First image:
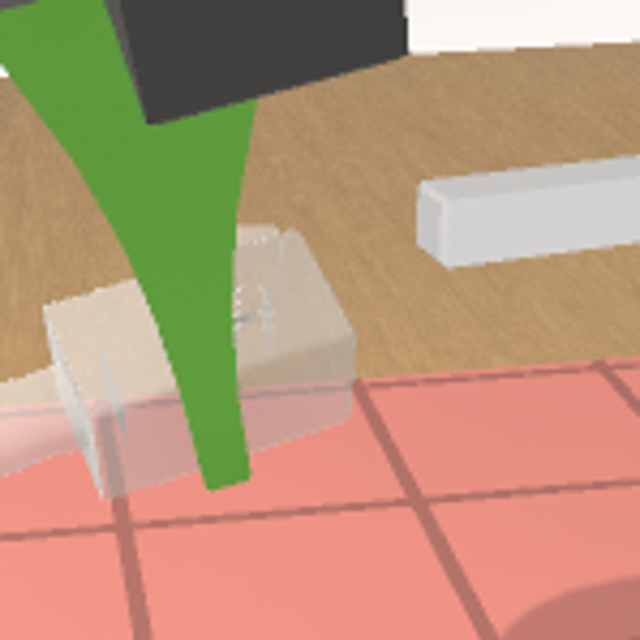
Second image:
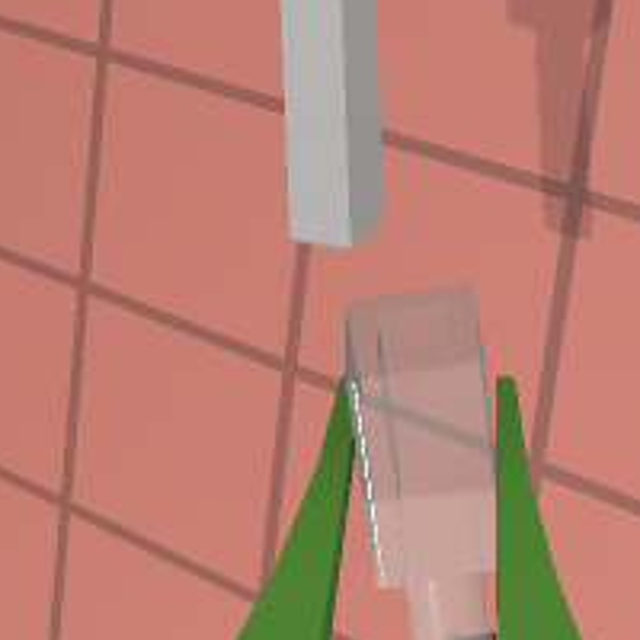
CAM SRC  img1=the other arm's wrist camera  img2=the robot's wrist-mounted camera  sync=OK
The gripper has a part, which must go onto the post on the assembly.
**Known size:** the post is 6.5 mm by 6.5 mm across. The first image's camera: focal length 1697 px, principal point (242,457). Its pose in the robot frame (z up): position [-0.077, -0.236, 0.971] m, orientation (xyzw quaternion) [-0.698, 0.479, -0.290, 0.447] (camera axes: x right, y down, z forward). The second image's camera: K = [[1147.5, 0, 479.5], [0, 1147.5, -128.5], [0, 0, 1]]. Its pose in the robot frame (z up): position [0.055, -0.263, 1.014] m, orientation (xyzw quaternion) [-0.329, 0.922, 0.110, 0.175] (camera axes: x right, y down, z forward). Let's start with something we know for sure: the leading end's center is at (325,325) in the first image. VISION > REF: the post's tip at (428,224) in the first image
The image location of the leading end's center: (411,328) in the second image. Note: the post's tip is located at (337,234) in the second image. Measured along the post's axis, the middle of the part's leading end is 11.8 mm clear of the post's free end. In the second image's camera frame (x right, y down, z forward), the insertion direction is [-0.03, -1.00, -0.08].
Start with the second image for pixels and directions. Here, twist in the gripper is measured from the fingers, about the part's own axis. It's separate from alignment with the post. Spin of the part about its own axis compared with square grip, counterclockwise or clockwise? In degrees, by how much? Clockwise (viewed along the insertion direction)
Clockwise, 6°
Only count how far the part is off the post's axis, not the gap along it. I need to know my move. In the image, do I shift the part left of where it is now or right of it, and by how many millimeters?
Left of it, 7 mm
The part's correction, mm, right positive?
-7 mm
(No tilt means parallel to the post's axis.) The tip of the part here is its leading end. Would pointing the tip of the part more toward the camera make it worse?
Yes
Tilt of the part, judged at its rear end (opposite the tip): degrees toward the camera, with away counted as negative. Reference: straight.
-9°
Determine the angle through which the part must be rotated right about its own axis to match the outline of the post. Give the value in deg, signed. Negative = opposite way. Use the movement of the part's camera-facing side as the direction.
-29
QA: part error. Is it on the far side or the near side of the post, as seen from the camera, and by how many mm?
Far side, 4 mm
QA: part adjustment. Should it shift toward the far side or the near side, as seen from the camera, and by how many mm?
Near side, 4 mm
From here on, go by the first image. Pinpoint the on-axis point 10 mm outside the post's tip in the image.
(328,237)
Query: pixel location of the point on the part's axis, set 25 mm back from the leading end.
(64,408)
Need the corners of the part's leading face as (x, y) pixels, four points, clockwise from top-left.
(298,223), (357,333), (351,423), (296,317)
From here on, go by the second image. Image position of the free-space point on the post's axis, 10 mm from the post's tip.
(341,334)
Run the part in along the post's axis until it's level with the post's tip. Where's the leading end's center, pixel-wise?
(408,214)
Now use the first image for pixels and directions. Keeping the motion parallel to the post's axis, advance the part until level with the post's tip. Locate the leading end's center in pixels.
(444,308)
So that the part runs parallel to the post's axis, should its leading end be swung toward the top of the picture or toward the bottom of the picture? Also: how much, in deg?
Down, 9°
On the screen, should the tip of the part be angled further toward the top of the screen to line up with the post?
No
